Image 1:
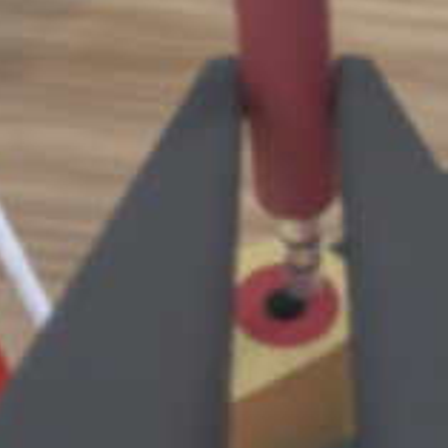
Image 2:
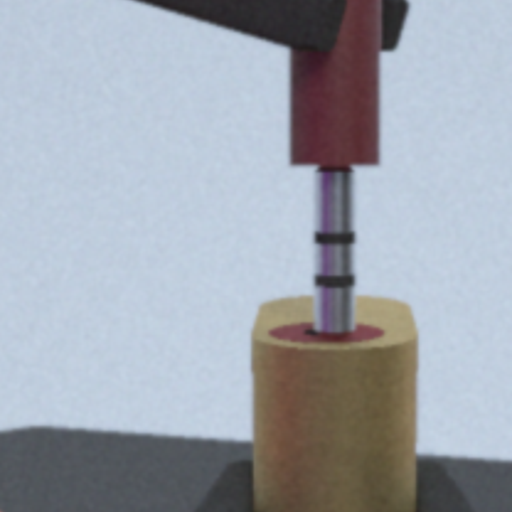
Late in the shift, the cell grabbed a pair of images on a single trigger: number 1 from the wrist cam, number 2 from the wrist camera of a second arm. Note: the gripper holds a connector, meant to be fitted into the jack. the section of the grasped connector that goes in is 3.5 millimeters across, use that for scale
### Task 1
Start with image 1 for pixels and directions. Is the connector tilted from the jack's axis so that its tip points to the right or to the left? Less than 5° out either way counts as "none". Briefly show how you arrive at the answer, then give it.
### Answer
Tip at (304, 286)
30 mm back along its center line: (286, 58)
If it were straight, that would be at (305, 50)
The difference has a component of 19.3 px to the left
At about 12.5 px/mm, that's 19.3 / 12.5 = 1.5 mm
Its tail end leans asin(1.5 / 30) = 3° that way, so its tip points to the right
Answer: none

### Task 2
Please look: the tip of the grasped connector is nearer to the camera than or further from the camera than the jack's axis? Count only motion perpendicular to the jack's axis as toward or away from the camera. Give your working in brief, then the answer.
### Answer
Image 1: tip at (304, 286), jack at (285, 304)
Image 2: tip at (334, 335), jack at (326, 332)
Let g be the gap along the axis, d the offset away from image 1's camera, and s the offset to the right in image 1
s ≈ 1.8 mm
In image 1 it looks 1.6 mm out along the axis: 0.62 g + 0.78 d - 0.01 s = 1.6
In image 2 it looks -0.2 mm out along the axis: 0.98 g - 0.1 d - 0.15 s = -0.2
Solving: g = 0.3 mm, d = 1.9 mm
Answer: further

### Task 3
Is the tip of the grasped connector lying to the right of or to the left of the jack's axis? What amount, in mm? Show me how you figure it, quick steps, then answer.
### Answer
Tip at (304, 286), jack at (285, 304)
Gap along the axis ≈ 0.2 mm
Pushed straight in, it lands at (304, 288)
Its miss has a component of 19.1 px to the right
Scale that way ≈ 10.81 px/mm
Offset = 19.1 / 10.81 = 1.8 mm
Answer: right, 1.8 mm

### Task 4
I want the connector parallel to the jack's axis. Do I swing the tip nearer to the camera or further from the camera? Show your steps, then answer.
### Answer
If it were straight, the connector would be seen about 39° from end-on
It's seen about 37° from end-on
Its tail end leans 39 - 37 = 2° nearer to the camera, so its tip points further from the camera
Answer: nearer
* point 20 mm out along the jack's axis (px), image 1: (284, 155)
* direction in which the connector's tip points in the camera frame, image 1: [0.04, 0.69, 0.73]
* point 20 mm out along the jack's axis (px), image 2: (326, 92)
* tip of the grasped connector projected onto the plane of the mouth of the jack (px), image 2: (334, 338)

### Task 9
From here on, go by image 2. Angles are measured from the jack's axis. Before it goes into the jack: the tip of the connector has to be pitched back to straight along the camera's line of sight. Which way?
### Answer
Away from the lens

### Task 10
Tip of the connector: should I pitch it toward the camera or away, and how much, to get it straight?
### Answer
Away, 3°

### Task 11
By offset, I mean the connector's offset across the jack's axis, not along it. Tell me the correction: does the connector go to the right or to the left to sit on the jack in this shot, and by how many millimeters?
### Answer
To the left, 0.7 millimeters
